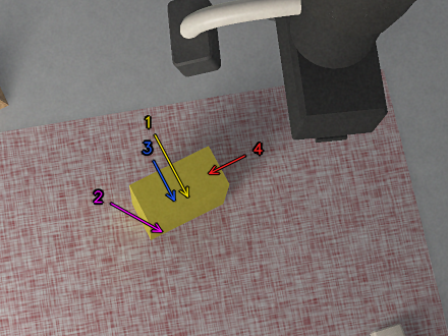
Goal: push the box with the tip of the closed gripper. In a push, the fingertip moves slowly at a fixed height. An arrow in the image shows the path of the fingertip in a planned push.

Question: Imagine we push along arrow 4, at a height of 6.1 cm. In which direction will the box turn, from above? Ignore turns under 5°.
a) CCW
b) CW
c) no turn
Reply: c
